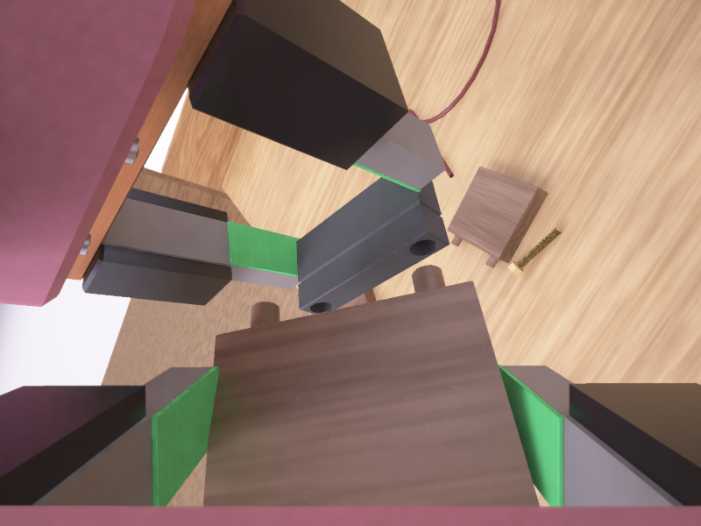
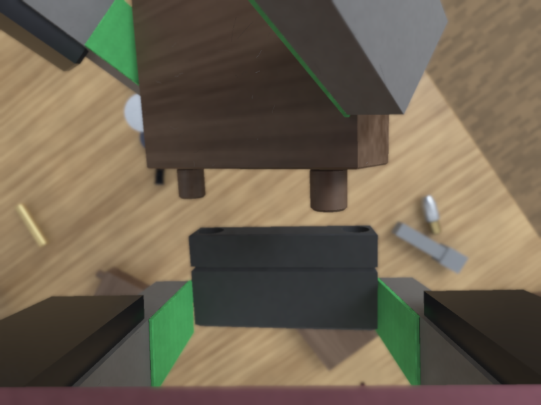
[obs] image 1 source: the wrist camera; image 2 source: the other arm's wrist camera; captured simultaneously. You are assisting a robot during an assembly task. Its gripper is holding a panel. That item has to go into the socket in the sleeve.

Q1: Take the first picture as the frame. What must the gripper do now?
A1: Twist the panel 31.2 degrees counterclockwise, as seen from its rear end. Shift the panel 7.0 mm right and 16.5 mm away from the camera. Then push it straight in.

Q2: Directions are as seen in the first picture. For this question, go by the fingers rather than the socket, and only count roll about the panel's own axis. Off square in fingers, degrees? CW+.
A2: -13.6°

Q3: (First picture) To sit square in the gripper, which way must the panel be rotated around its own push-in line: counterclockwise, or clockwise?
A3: It must be rotated clockwise, by 13.6 degrees.
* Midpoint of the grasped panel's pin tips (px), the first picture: (343, 289)
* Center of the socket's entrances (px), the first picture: (367, 280)
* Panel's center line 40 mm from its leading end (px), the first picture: (361, 463)
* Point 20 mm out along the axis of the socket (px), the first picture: (376, 344)
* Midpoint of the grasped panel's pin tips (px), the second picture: (249, 202)
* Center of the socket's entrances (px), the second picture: (281, 229)
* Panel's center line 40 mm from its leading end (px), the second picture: (240, 25)
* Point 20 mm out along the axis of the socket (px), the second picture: (279, 161)
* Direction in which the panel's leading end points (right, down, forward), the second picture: [0.04, 0.99, 0.14]
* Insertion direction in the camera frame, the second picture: [0.04, 0.99, 0.14]
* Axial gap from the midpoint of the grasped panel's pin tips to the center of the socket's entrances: 10.9 mm
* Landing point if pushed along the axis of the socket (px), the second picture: (251, 246)
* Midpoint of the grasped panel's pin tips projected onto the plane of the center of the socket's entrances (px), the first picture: (339, 253)
